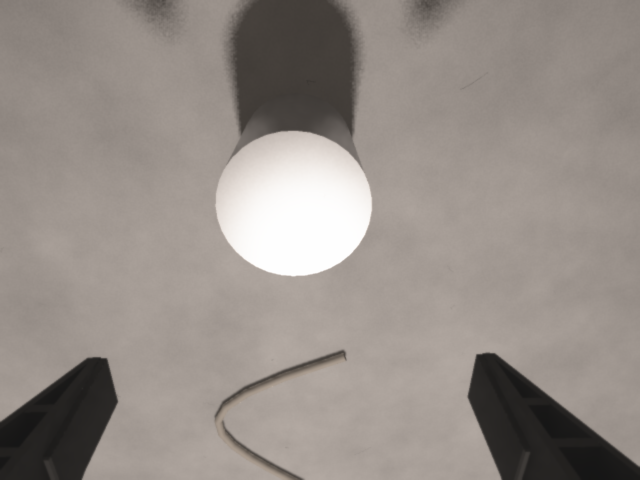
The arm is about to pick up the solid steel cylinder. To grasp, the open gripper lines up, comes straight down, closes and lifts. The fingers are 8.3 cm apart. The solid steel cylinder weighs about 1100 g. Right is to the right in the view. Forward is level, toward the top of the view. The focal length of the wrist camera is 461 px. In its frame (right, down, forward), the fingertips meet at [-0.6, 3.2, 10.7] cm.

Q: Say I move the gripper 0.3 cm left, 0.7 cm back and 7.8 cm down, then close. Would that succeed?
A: No.

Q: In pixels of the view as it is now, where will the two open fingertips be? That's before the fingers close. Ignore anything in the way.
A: [184, 249] and [397, 248]

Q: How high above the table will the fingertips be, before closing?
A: 4.8 cm

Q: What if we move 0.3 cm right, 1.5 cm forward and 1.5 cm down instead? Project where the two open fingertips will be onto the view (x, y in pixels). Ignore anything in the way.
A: [134, 289] and [471, 286]

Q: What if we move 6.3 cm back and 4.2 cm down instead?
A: [189, 425] and [410, 422]
